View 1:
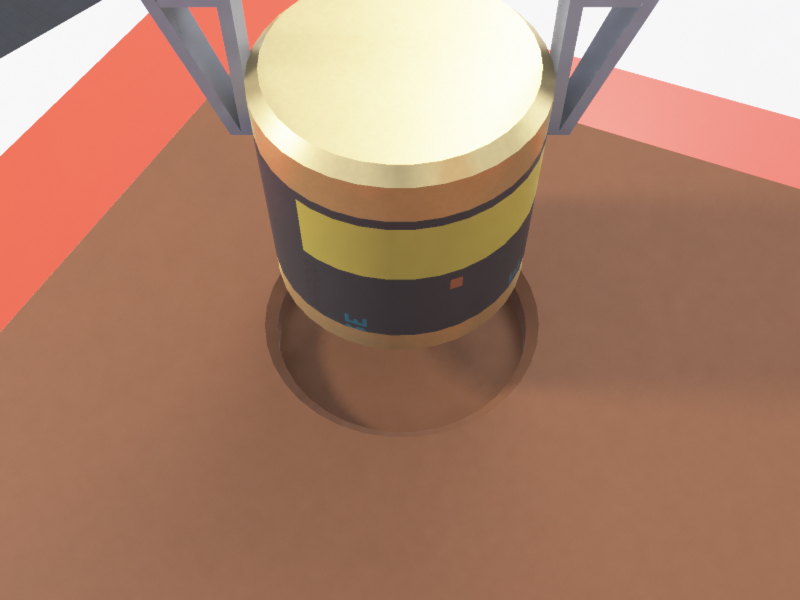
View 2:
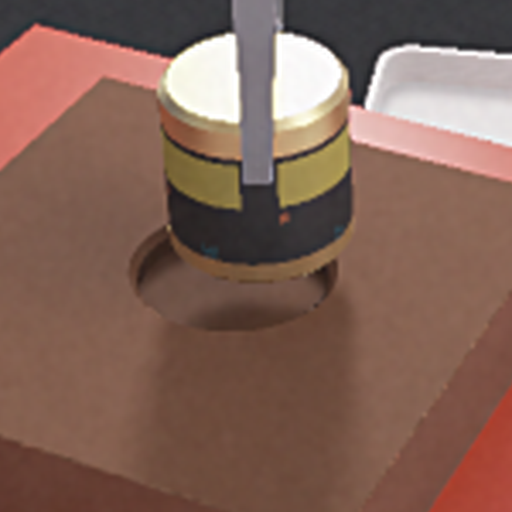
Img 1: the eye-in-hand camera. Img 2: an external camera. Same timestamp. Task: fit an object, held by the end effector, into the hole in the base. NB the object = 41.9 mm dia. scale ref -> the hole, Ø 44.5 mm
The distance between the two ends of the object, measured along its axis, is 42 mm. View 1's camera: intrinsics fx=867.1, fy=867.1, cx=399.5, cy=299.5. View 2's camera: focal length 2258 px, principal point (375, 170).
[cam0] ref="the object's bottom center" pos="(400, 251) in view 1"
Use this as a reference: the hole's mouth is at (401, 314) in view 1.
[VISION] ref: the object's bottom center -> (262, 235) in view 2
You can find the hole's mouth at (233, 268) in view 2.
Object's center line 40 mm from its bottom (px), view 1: (399, 72)
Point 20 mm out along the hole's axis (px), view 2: (231, 196)
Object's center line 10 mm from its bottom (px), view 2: (260, 198)
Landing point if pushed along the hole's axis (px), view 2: (262, 268)
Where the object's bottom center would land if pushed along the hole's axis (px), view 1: (400, 284)

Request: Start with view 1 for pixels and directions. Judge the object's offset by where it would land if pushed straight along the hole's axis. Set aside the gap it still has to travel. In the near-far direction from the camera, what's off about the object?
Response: It's too far from the camera.

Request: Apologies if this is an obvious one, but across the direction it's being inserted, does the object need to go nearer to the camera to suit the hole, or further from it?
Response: nearer

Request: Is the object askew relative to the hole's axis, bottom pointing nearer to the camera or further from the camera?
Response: Further

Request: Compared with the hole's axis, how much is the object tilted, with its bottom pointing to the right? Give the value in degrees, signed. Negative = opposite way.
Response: 0
